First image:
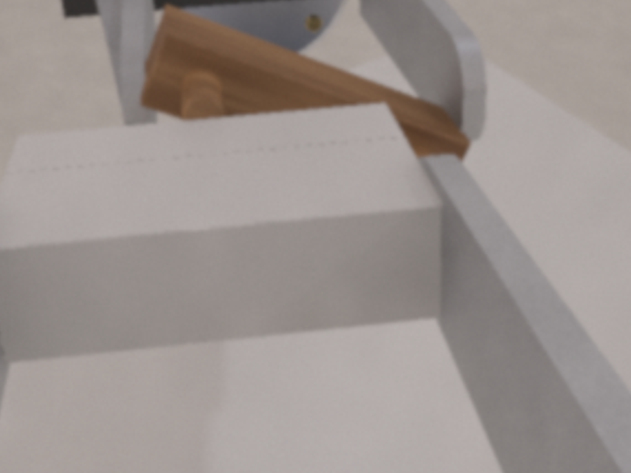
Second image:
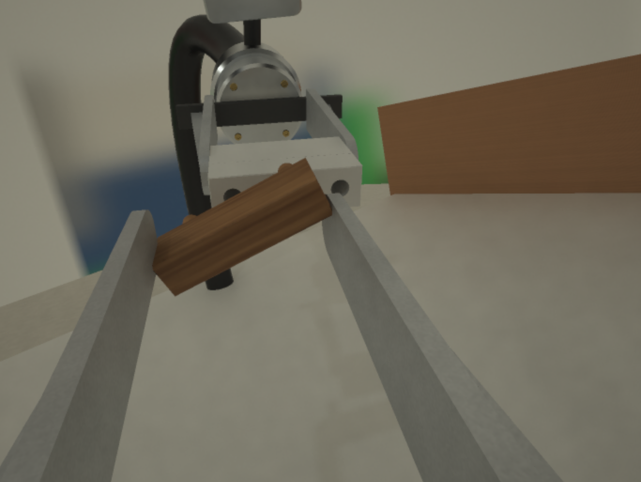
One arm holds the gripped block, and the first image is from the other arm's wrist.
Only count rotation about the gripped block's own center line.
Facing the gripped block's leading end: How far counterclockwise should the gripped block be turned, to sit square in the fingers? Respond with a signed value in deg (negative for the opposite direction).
+25
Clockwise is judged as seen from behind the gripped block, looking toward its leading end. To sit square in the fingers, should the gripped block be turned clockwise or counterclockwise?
Clockwise
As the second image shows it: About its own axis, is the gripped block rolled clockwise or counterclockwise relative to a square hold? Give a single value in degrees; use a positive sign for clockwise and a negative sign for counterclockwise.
-25
